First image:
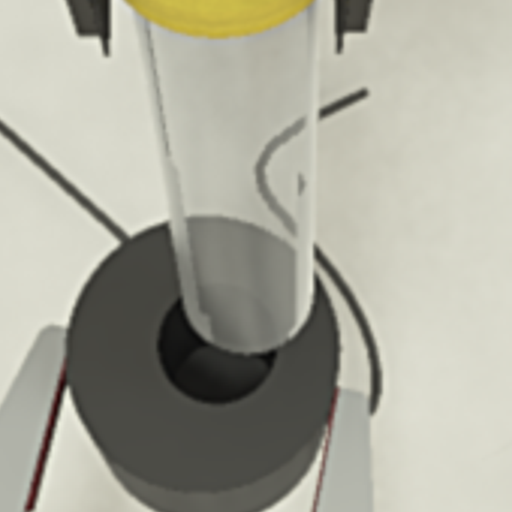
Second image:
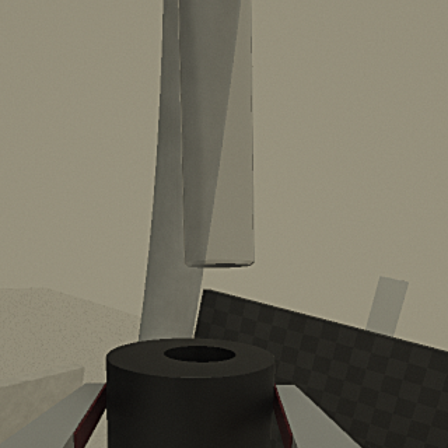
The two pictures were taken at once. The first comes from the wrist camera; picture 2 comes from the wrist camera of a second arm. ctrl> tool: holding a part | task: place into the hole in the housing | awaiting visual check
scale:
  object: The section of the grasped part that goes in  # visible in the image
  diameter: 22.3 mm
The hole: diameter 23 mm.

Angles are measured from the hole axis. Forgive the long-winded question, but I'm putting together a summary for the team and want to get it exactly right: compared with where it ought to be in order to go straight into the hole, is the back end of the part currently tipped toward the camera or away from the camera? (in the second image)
Away

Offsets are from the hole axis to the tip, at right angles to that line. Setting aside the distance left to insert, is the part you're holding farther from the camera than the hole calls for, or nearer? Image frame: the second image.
Farther

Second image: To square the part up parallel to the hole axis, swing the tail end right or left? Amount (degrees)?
right, 3°

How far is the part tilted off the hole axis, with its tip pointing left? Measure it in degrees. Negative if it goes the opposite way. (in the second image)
-3
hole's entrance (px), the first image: (217,343)
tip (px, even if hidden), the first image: (248,292)
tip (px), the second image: (219,265)
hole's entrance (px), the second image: (200,353)
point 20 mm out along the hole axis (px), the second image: (201,290)
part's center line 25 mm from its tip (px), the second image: (217,185)
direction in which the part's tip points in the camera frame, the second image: [0.02, 1.00, 0.07]
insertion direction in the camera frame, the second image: [-0.03, 0.98, 0.18]
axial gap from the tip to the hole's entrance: 27.7 mm
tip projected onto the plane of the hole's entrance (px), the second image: (216,351)
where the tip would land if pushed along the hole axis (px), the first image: (249,331)

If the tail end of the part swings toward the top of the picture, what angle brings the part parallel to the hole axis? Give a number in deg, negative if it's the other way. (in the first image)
-7

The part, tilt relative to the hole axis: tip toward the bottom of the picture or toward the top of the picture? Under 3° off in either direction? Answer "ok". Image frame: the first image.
down
